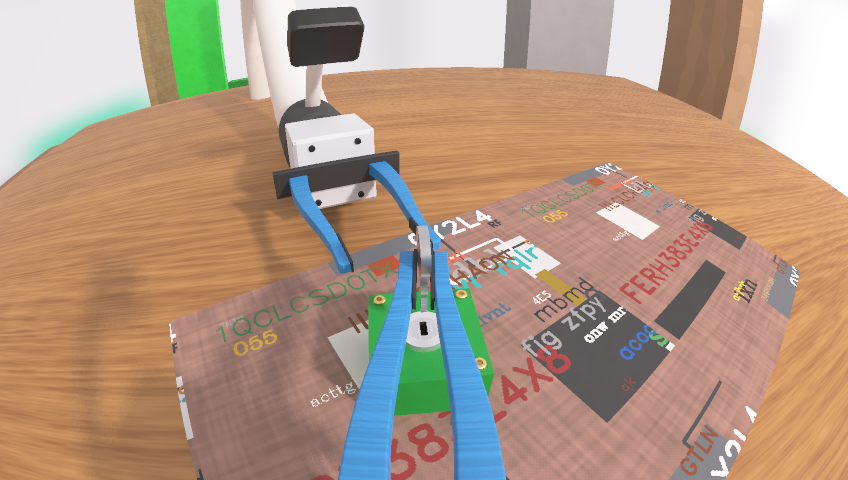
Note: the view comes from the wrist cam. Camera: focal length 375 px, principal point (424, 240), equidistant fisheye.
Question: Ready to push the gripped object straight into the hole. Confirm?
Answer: Yes. It's lined up and straight, so guide it straight in.
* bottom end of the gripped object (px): (423, 310)
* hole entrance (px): (423, 328)
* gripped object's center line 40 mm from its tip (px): (423, 233)
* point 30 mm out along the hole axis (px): (423, 278)
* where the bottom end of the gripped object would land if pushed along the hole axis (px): (423, 328)
